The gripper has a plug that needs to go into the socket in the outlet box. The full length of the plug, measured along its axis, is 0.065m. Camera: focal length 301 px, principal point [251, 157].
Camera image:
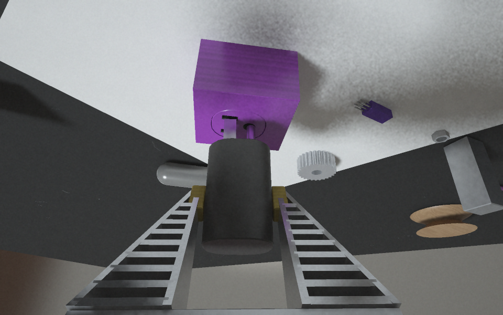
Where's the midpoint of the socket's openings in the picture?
[238, 125]

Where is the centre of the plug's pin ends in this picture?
[240, 126]

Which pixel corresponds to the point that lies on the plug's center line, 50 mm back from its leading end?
[238, 215]

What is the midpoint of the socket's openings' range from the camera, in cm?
16.5 cm

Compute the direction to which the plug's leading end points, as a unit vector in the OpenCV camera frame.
[0.00, -0.87, 0.49]

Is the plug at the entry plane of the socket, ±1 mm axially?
Yes

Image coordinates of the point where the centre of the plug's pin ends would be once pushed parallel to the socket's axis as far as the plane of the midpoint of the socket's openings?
[240, 125]

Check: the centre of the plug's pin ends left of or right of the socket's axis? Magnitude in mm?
Right, 1 mm

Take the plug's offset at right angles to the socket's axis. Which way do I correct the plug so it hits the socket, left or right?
left
